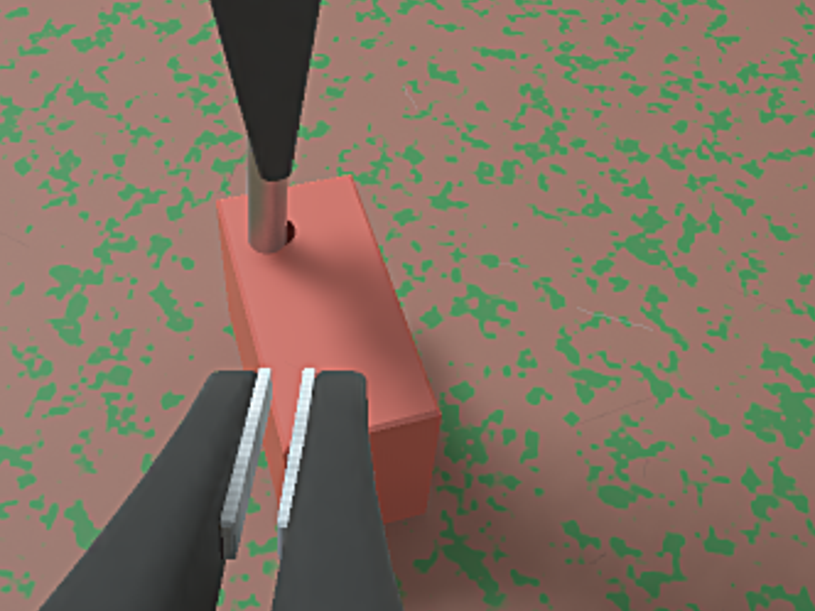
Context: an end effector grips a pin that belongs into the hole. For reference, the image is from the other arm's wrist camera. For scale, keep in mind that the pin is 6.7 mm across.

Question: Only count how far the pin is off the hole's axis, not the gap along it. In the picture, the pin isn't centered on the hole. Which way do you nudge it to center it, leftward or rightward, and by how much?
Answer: Rightward, 2 mm

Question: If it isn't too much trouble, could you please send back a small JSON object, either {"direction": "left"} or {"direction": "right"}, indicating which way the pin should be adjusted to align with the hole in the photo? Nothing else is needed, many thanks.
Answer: {"direction": "right"}

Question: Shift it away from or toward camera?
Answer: Away

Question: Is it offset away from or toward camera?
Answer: Toward

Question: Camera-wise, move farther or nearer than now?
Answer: Farther

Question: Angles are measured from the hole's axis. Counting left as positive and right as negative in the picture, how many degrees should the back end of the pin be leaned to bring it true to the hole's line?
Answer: 2.8°

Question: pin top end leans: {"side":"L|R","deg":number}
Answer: {"side":"R","deg":2.8}

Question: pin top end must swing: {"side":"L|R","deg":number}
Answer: {"side":"L","deg":2.8}
